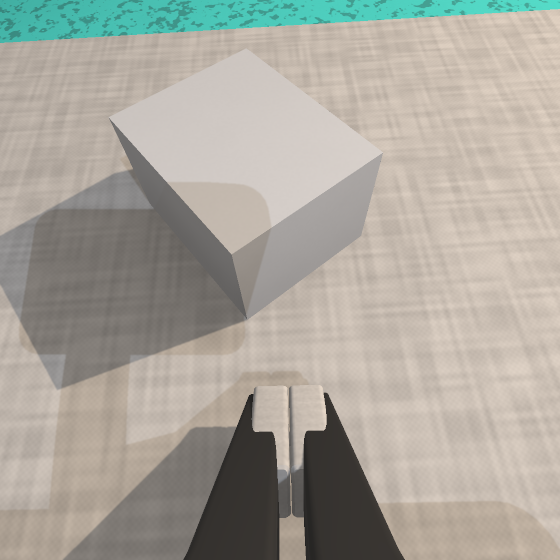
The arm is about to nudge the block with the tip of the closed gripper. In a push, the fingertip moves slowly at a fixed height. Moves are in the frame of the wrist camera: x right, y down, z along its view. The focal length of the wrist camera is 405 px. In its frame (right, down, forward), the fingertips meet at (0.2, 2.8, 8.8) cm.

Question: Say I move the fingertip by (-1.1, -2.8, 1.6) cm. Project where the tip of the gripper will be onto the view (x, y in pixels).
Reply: (245, 278)

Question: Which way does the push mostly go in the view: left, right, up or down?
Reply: up

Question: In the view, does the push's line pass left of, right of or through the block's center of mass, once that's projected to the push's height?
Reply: Left of it

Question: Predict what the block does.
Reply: It slides, and turns clockwise by about 5° (seen from above).

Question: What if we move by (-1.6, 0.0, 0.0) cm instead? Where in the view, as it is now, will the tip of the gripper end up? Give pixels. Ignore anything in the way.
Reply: (213, 407)
